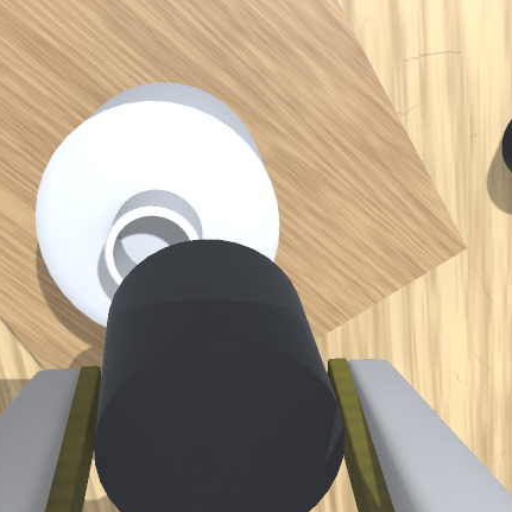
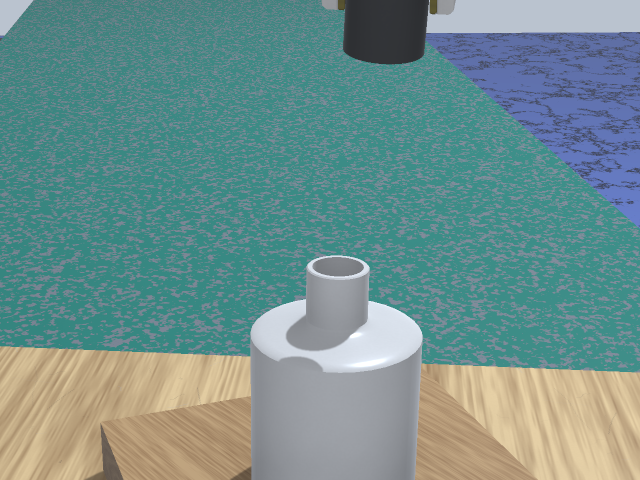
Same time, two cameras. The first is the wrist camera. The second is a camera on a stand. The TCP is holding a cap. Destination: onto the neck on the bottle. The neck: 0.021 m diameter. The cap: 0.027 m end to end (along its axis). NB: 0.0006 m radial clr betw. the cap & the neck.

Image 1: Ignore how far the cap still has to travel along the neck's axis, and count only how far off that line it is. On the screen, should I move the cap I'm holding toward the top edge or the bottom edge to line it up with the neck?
bottom
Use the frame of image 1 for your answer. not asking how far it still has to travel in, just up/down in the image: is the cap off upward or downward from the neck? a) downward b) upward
b
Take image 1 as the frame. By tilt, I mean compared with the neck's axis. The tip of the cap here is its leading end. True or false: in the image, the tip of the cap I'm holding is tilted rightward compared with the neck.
False
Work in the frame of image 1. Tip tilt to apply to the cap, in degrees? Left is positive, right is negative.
-2.8°
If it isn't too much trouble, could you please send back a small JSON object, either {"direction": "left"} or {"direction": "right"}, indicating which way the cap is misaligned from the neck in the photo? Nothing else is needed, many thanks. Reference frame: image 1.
{"direction": "right"}
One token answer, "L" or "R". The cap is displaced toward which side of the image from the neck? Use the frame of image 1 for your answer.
R
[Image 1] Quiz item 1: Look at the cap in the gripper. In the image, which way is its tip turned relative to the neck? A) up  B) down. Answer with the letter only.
A
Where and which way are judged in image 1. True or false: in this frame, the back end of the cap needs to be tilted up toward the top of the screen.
True
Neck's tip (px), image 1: [153, 255]
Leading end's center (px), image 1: [207, 331]
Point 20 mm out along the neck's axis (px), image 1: [147, 283]
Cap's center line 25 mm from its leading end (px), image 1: [220, 441]
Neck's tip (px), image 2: [338, 266]
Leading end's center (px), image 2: [383, 51]
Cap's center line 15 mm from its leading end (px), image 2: [386, 4]
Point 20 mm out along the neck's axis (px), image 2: [339, 209]
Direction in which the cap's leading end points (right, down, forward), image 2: [-0.04, 0.88, 0.47]
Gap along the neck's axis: 70.7 mm
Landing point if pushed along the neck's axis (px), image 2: [375, 259]
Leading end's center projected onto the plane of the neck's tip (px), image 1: [205, 212]
